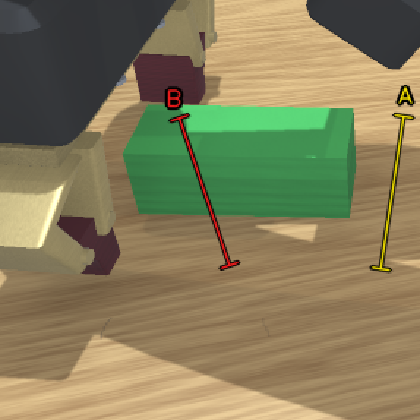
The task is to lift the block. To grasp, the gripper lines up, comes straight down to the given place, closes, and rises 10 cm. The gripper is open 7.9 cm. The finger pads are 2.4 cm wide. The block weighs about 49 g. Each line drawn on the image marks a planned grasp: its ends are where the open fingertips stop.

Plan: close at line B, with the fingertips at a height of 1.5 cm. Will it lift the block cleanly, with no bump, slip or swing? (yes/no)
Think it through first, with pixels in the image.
Open fingertips: [179, 118] and [229, 265]
Way in: clear.
The fingers overlap it by 1.2 cm from their tips.
Width at the pads: 3.2 cm
Once gripped, the pads press on it head-on.
Weight: about 49 g
Center of mass: [247, 160], 1.9 cm horizontally from the middle of where it's gripped
The pads can hold that.
Answer: yes
